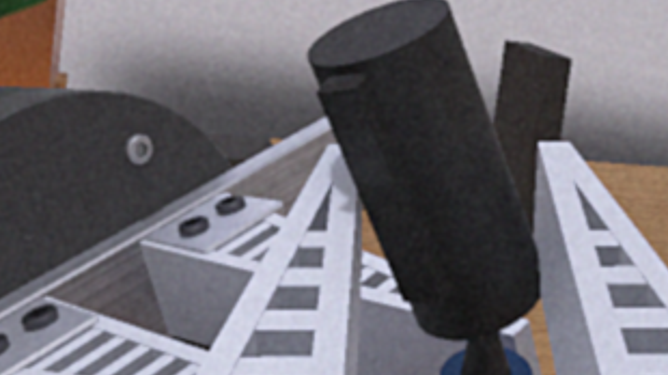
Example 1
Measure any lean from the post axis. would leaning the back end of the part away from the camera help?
no

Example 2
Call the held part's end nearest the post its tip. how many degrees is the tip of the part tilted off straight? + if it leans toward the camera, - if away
+1.8°

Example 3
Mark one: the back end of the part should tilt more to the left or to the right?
right

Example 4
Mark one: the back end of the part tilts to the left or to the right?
left

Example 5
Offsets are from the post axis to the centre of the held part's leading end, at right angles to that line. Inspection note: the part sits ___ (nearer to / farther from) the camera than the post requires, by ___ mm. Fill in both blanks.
Farther from, 1.8 mm

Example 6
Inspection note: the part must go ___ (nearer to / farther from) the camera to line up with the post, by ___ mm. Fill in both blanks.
Nearer to, 1.8 mm
